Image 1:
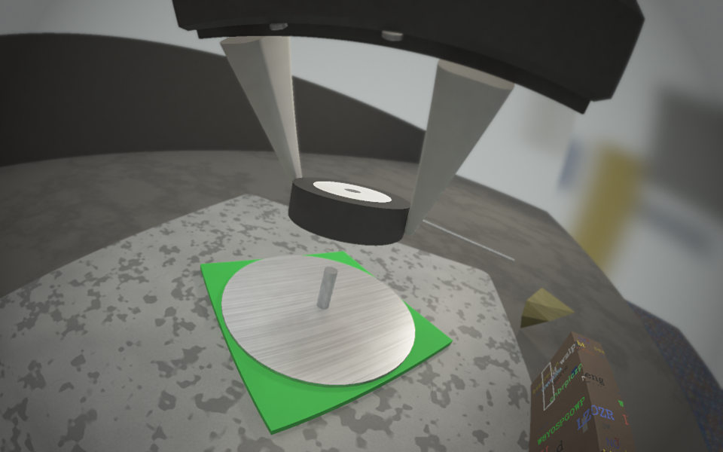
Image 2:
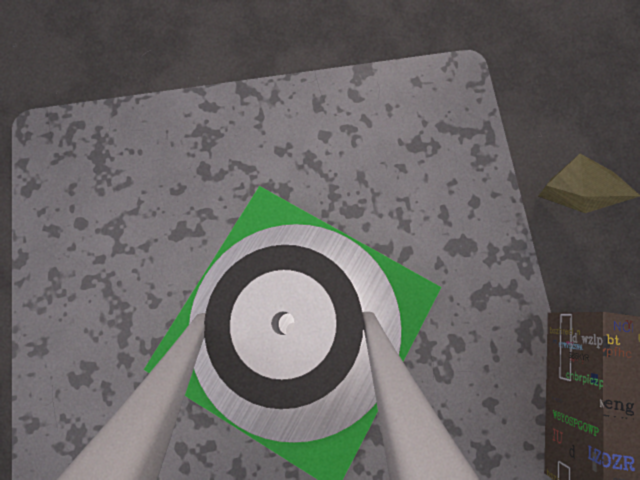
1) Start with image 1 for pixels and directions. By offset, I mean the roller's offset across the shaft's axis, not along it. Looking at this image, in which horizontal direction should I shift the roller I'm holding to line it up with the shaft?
To the left.
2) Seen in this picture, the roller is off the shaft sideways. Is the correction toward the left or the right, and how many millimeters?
Toward the left, 1.2 mm
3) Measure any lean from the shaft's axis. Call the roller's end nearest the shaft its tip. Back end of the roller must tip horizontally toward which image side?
Right
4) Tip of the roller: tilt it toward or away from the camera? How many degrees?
Away, 3°
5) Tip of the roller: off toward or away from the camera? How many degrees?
Toward, 3°
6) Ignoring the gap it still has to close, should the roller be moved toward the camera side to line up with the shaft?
Yes
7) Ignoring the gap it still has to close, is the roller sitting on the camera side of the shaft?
No
